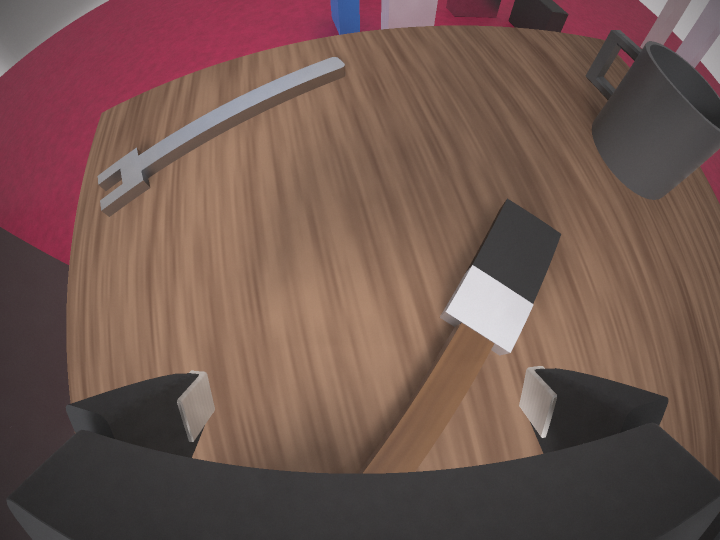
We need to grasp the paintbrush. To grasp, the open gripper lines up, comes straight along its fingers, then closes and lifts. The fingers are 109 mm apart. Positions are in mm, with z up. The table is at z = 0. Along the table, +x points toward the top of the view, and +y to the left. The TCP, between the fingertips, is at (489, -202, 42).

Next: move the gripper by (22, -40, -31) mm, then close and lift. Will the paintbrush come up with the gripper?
No.

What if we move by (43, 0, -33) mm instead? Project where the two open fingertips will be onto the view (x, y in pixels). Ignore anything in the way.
(250, 298) and (483, 294)

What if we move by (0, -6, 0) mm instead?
(226, 393) and (536, 385)

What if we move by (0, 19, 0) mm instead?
(169, 385) and (473, 392)
